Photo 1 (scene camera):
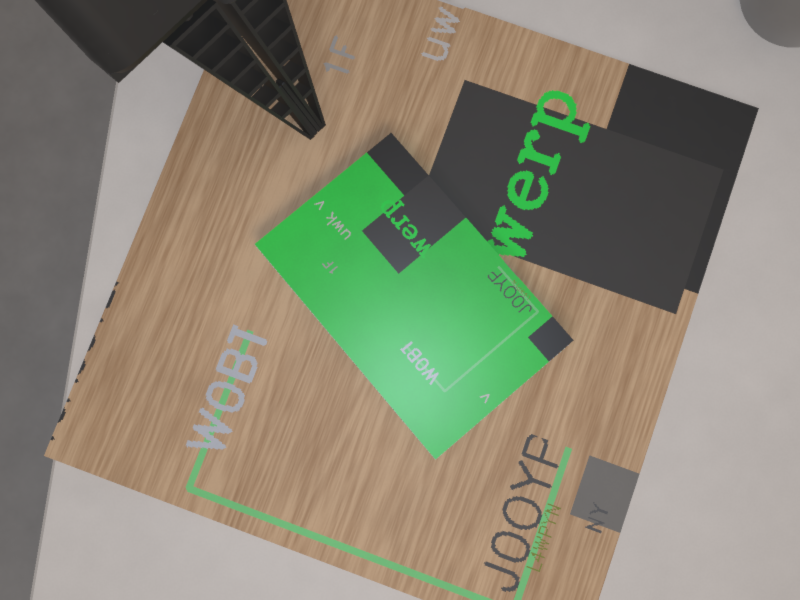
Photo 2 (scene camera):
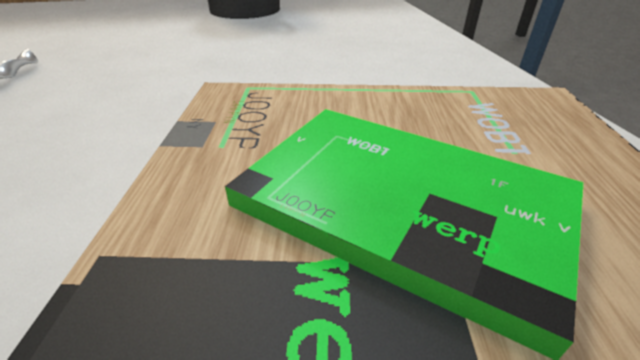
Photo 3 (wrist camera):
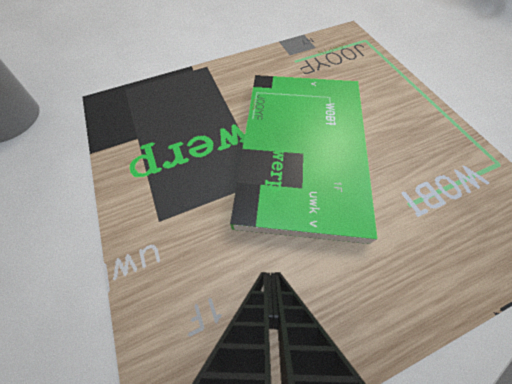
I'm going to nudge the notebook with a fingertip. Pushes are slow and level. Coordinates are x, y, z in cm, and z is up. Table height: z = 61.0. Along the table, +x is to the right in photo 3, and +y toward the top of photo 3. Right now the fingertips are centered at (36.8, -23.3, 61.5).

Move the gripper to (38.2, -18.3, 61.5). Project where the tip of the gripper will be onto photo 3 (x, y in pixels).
(288, 200)

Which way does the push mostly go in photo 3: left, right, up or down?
up

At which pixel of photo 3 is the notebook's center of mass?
(303, 146)

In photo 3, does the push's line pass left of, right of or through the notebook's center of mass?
Through it

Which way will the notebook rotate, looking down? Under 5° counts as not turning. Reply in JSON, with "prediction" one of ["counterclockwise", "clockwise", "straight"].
{"prediction": "straight"}
